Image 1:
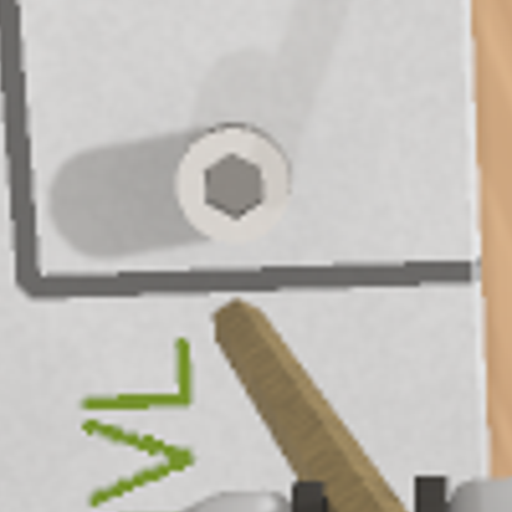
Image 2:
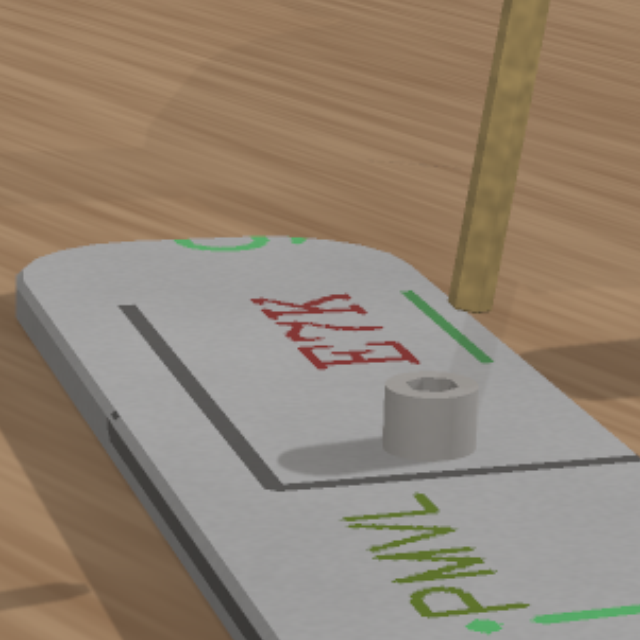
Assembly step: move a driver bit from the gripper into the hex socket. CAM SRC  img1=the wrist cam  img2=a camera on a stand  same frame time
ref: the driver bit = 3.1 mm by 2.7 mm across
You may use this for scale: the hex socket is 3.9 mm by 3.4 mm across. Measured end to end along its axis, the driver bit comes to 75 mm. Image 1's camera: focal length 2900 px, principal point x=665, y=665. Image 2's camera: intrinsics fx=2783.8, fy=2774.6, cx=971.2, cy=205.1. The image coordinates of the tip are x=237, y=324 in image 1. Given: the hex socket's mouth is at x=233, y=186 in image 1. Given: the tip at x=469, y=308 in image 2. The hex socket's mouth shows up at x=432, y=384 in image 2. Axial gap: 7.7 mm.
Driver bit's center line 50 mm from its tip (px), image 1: x=358, y=507
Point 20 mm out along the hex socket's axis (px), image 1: x=218, y=221
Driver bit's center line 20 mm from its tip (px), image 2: x=521, y=30
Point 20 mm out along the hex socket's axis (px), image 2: x=443, y=115
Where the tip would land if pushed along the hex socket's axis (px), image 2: x=464, y=413
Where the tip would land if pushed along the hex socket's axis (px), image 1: x=242, y=306
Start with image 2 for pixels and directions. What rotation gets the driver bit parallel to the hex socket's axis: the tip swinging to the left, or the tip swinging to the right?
Right
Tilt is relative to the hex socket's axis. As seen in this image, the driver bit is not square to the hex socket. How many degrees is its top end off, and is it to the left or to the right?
8 degrees, to the right
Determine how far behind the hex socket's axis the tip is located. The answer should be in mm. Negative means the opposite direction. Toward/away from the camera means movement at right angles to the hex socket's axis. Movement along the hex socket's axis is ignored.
-6.7
